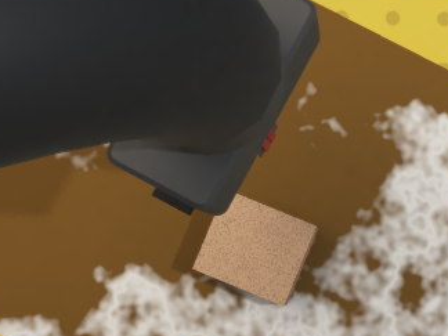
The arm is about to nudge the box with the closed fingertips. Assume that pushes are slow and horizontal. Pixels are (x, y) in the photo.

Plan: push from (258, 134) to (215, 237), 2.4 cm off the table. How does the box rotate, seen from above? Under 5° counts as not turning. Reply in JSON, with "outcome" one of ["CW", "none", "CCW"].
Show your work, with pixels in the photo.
In the photo, it goes mostly down.
The center of mass is at (257, 247).
The push's line passes left of the center of mass.
Pushing down, left of the center of mass, turns it counterclockwise.
Answer: {"outcome": "CCW"}
